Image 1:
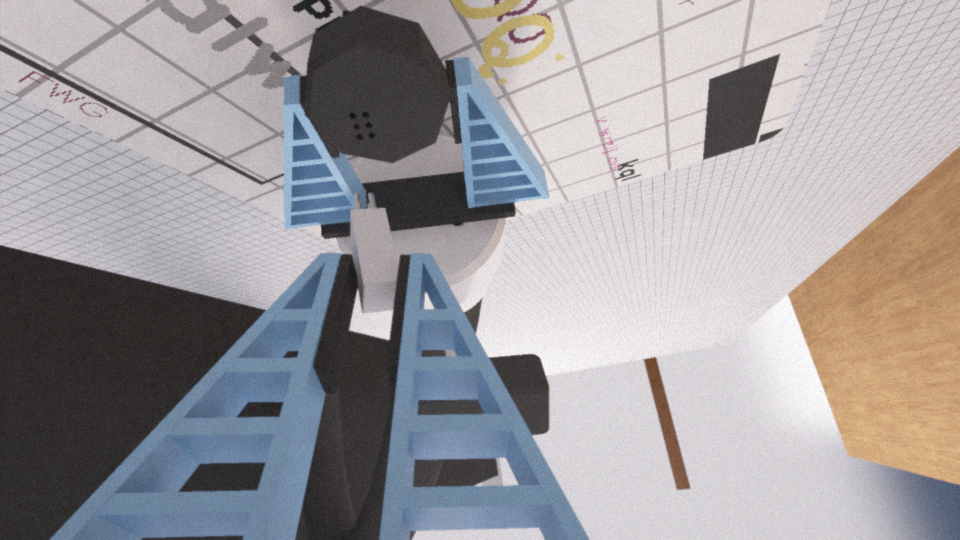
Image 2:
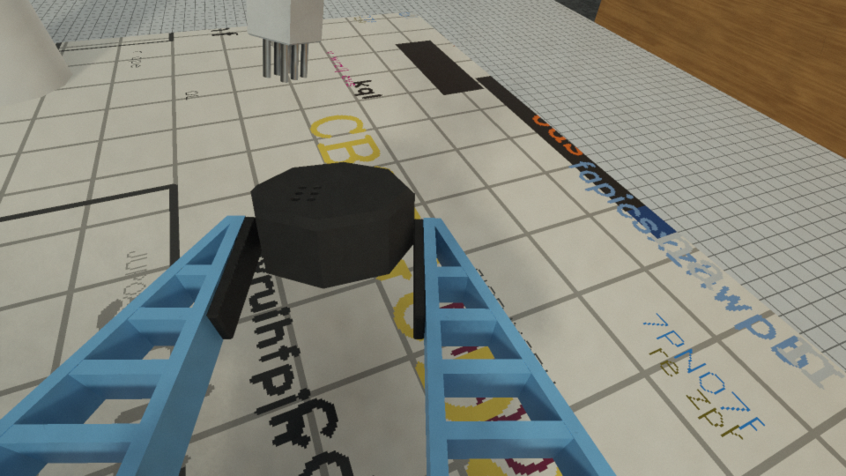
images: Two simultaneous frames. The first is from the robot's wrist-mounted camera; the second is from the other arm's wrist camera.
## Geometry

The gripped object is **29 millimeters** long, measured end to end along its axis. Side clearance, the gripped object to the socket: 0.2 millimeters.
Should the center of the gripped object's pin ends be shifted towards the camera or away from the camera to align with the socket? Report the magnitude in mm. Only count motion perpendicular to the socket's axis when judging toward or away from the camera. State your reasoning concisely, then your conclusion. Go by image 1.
Image 1: leading end at [363, 205], socket at [362, 126]
Image 2: leading end at [285, 76], socket at [306, 192]
Let g be the gap along the axis, d the offset away from image 1's camera, and s the offset to the right in image 1
s ≈ 1.6 mm
In image 1 it looks 19.1 mm out along the axis: 0.59 g + 0.81 d - 0.01 s = 19.1
In image 2 it looks 22.2 mm out along the axis: 0.92 g - 0.32 d - 0.21 s = 22.2
Solving: g = 26.1 mm, d = 4.6 mm
Final answer: 4.6 mm towards
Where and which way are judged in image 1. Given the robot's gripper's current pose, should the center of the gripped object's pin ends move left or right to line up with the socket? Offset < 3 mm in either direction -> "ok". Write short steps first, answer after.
Leading end at [363, 205], socket at [362, 126]
Gap along the axis ≈ 26.0 mm
Pushed straight in, it lands at [367, 140]
Its miss has a component of 5.7 px right
Scale that way ≈ 3.66 px/mm
Offset = 5.7 / 3.66 = 1.6 mm
Final answer: ok
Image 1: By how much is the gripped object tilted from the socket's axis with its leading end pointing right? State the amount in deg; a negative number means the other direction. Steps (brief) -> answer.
Leading end at [363, 205]
20 mm back along its center line: [375, 267]
If it were straight, that would be at [359, 267]
The difference has a component of 15.6 px right
At about 4.48 px/mm, that's 15.6 / 4.48 = 3.5 mm
Its tail end leans asin(3.5 / 20) = 10° that way, so its leading end points left
Final answer: -10
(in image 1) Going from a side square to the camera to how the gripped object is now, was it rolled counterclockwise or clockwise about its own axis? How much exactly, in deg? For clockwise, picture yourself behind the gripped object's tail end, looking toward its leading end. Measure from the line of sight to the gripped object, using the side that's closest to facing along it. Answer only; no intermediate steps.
9 degrees clockwise
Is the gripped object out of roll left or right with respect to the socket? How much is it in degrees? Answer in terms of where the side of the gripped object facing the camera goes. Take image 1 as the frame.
16 degrees right
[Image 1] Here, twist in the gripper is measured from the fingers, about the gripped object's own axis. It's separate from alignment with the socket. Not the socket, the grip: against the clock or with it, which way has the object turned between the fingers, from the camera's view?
with
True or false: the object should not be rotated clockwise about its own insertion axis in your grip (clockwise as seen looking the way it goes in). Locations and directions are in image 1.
True
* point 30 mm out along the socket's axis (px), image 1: [356, 202]
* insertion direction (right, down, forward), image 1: [-0.11, -0.80, 0.59]
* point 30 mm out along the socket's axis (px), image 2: [289, 51]
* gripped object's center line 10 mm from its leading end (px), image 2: [287, 18]
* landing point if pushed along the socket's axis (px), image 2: [302, 201]
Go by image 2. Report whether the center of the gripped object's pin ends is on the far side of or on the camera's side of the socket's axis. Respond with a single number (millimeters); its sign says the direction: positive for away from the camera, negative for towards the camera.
-4.8
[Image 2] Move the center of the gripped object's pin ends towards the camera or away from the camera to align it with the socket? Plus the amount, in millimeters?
4.8 mm away
